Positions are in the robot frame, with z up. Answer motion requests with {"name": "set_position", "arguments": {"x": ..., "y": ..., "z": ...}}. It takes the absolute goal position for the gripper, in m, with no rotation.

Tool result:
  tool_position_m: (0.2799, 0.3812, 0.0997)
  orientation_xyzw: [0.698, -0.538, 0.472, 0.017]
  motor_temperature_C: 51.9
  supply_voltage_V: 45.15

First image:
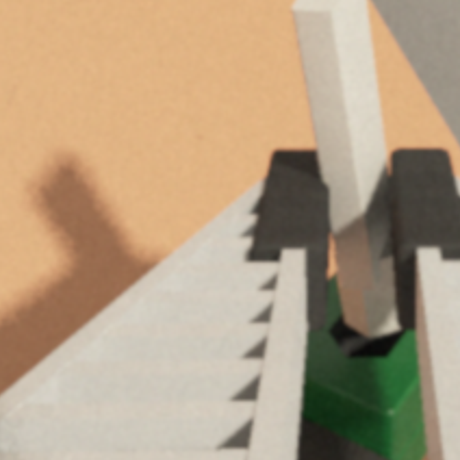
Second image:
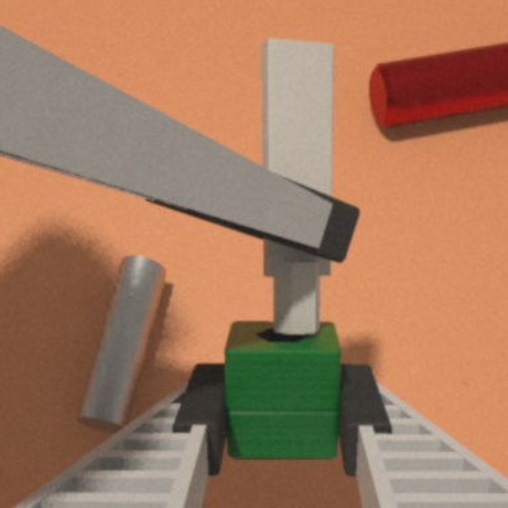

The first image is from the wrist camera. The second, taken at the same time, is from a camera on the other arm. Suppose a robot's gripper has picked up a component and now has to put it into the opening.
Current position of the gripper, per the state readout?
(0.2799, 0.3812, 0.0997)
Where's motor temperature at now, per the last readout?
51.9 C
